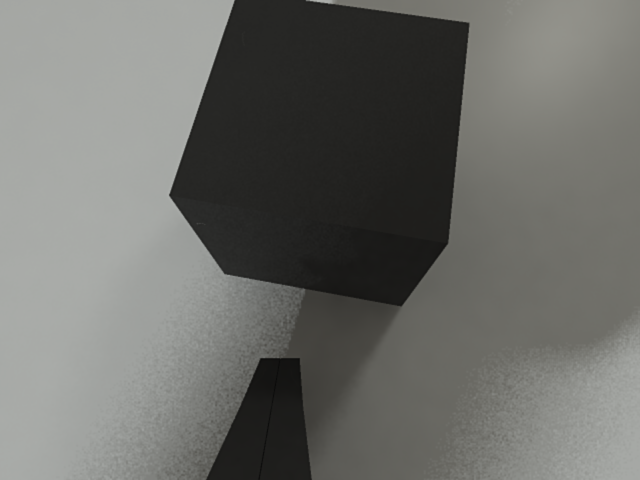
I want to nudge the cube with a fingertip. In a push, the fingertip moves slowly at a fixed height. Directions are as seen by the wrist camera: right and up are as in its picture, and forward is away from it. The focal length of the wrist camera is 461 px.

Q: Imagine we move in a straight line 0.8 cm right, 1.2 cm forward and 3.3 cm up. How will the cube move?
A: It slides along with almost no turn.

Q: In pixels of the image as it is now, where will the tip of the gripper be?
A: (314, 246)

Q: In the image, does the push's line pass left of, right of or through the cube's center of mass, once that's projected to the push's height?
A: Through it

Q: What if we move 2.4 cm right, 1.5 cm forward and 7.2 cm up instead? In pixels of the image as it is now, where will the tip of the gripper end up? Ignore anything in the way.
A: (372, 103)

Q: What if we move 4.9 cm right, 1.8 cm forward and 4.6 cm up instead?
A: (461, 201)

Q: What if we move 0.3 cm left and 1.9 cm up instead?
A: (269, 303)
